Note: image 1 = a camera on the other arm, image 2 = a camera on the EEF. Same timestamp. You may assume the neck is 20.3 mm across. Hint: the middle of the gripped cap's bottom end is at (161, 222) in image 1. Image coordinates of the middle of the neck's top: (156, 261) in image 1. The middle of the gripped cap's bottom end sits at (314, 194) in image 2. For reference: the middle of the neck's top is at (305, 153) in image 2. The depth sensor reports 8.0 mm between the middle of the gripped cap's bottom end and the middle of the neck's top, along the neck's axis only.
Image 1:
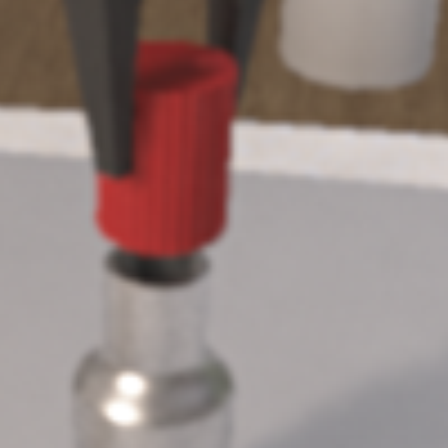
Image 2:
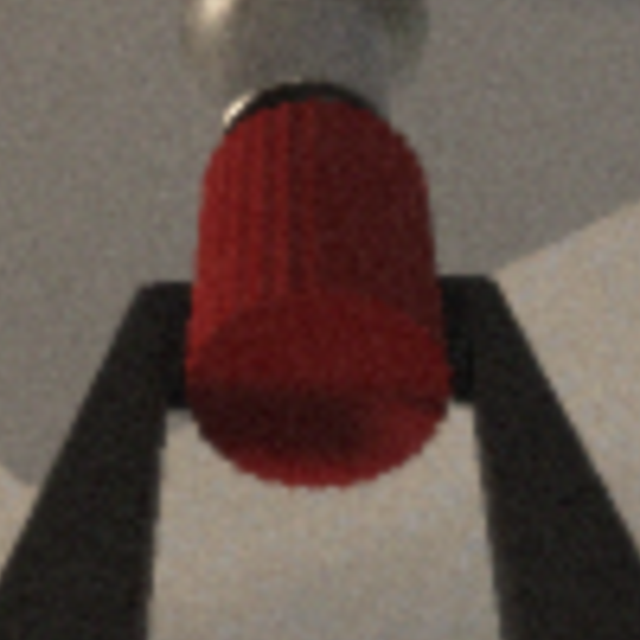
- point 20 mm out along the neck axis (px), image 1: (160, 166)
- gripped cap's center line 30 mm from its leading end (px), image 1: (167, 75)
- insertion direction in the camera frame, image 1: [-0.08, 0.85, 0.52]
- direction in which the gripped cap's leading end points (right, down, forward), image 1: [-0.08, 0.85, 0.52]
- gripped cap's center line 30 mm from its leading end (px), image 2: (318, 379)
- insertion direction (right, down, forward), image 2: [0.00, -0.52, 0.86]
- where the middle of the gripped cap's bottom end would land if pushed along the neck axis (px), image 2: (313, 153)
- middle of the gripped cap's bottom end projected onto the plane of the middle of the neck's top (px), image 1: (160, 259)
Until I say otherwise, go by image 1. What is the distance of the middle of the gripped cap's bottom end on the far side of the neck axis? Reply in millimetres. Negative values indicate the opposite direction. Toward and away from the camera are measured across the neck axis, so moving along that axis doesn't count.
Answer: 0.7
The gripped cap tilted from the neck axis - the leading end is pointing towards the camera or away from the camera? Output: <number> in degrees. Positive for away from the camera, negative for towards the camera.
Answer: 0
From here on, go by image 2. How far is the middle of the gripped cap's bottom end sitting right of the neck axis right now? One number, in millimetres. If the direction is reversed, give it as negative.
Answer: 1.0
